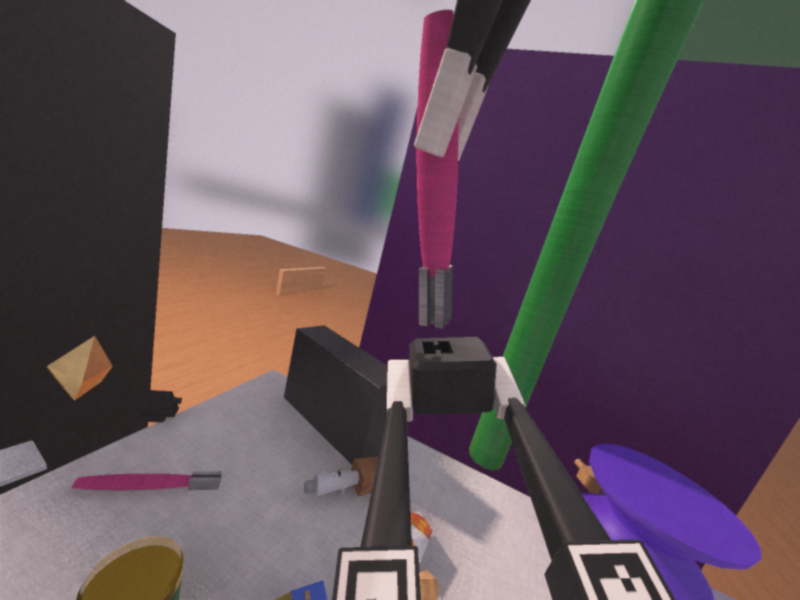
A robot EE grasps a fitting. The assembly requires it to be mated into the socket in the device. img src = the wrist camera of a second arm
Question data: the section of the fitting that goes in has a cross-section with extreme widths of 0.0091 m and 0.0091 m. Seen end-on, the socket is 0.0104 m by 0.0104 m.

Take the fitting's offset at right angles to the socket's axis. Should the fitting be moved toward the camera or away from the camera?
toward the camera
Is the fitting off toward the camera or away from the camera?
away from the camera
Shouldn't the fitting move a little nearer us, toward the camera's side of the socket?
Yes
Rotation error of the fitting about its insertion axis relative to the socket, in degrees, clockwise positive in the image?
+27
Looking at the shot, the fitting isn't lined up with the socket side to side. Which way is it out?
Left
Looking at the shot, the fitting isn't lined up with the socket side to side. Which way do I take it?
Right
